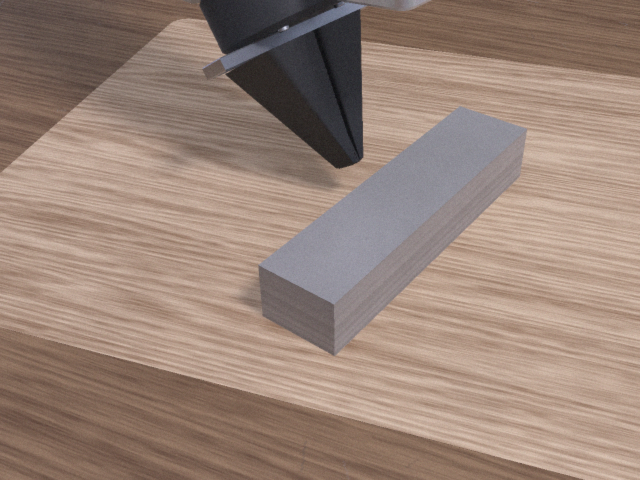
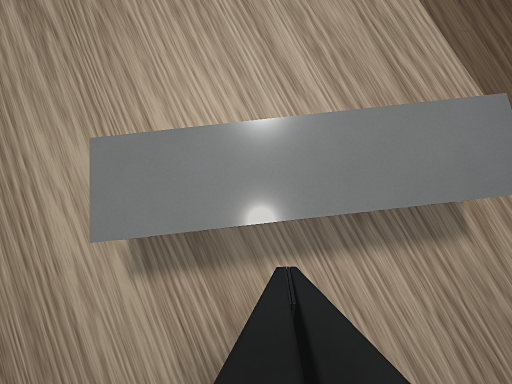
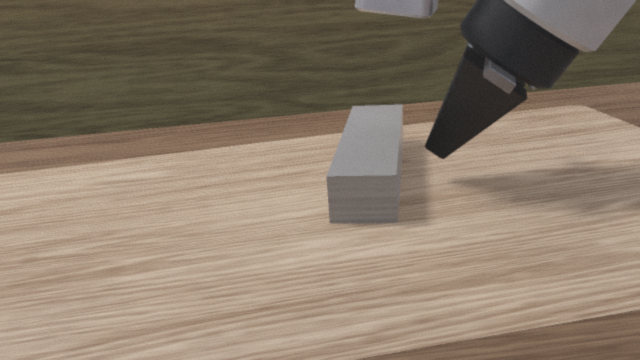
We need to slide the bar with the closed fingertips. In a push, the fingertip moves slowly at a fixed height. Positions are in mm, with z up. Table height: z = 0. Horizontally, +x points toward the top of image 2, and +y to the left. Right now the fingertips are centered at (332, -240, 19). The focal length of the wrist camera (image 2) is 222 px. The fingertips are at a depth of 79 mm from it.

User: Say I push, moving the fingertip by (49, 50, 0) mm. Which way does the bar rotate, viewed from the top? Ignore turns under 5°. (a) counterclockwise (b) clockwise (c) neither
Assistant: b

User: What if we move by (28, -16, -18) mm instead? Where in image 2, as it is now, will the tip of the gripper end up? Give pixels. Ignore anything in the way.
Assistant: (313, 204)

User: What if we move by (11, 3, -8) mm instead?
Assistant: (273, 246)
